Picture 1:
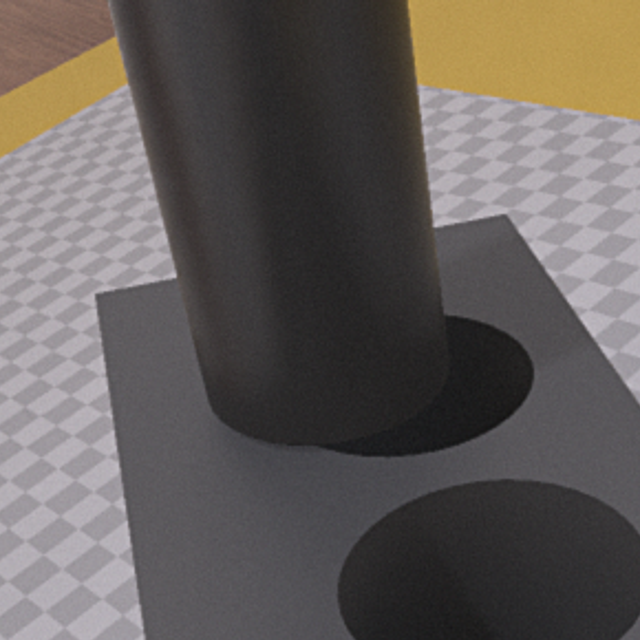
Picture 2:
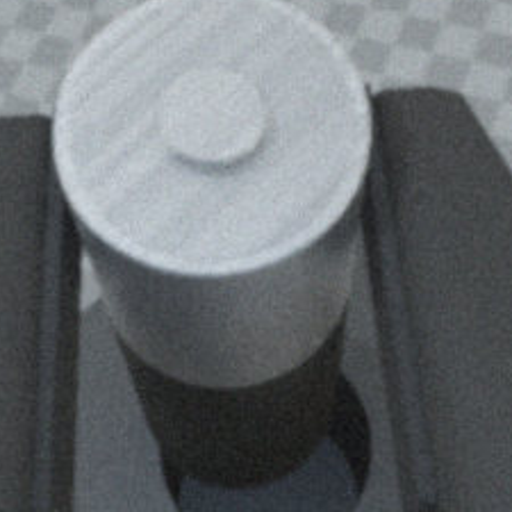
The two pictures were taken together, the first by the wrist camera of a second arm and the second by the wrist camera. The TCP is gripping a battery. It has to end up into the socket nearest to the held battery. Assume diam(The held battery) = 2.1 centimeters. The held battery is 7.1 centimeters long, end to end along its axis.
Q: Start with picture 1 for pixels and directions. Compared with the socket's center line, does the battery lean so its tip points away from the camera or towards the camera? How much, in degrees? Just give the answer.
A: 0°

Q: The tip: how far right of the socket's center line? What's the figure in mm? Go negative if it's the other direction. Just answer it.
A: -6.4

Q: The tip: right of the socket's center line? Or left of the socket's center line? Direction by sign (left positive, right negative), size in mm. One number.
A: 6.4

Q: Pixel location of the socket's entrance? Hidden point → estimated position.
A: (404, 380)

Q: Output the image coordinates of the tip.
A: (329, 378)

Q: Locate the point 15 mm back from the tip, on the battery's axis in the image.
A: (301, 220)

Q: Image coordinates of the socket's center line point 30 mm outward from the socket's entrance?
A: (355, 36)

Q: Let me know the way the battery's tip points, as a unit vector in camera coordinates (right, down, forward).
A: [0.05, 0.77, 0.63]

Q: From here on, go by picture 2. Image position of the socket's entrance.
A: (265, 444)

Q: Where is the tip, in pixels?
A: (239, 388)

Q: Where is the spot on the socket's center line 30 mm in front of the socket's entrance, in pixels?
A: (262, 370)

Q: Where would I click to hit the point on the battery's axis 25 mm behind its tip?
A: (232, 321)

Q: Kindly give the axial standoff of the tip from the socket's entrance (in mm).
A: 0.6

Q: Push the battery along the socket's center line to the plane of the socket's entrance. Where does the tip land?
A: (239, 390)

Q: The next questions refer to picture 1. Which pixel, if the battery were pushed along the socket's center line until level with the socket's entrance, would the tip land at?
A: (330, 384)
